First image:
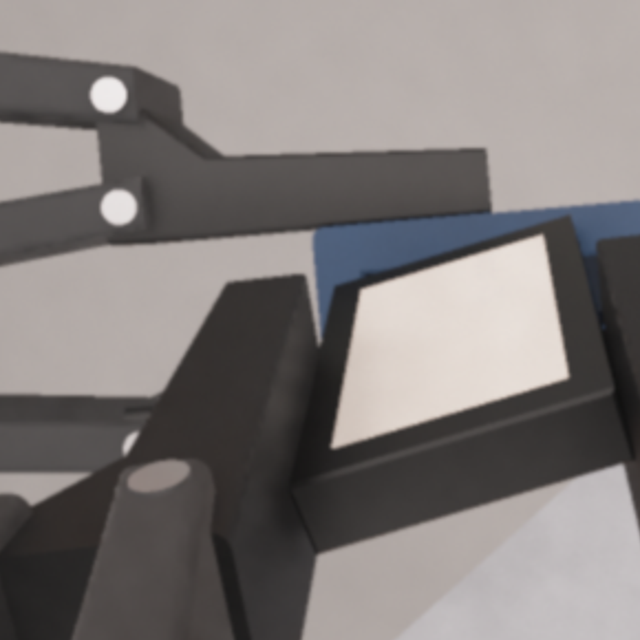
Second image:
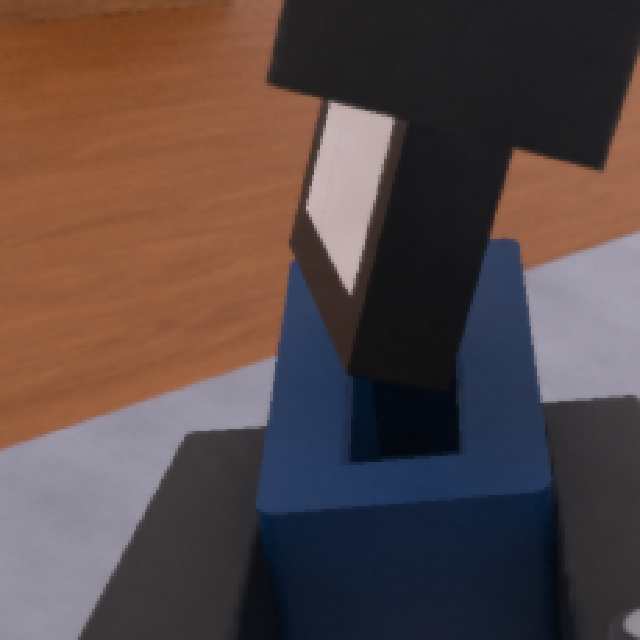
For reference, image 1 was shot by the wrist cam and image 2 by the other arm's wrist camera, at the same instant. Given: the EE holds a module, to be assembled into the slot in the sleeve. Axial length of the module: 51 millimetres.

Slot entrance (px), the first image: [485, 297]
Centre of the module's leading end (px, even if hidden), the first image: [461, 276]
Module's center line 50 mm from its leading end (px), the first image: [462, 470]
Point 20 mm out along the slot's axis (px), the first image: [455, 307]
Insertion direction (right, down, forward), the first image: [0.11, -0.02, 0.99]
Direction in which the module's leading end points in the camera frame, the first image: [-0.08, -0.34, 0.94]
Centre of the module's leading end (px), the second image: [360, 315]
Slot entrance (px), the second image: [404, 357]
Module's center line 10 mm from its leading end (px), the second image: [388, 200]
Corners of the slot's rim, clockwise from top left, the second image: [358, 280], [451, 272], [460, 450], [347, 460]
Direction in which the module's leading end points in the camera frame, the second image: [-0.26, 0.89, 0.36]
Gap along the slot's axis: 5 mm
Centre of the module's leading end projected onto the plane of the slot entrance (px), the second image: [367, 370]
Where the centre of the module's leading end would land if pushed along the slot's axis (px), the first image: [469, 274]
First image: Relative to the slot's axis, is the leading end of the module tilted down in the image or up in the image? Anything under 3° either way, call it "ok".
Up
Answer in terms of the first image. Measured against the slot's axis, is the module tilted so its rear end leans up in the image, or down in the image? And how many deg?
Down, 19°
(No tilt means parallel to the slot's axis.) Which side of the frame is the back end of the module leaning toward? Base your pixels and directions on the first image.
Right
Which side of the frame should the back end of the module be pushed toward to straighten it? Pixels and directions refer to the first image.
Left
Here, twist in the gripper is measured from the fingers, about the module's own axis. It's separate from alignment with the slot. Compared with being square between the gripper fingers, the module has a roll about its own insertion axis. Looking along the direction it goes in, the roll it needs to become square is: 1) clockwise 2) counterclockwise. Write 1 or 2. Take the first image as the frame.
1
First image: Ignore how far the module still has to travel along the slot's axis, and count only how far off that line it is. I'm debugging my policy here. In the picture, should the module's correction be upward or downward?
Downward
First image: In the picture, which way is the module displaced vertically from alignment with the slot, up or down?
Up
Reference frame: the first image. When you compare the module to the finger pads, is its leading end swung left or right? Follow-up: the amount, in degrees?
0°
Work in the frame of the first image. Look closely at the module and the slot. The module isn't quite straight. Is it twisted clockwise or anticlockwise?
anticlockwise
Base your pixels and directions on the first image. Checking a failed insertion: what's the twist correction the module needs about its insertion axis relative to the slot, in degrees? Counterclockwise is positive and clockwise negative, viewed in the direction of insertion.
-11°
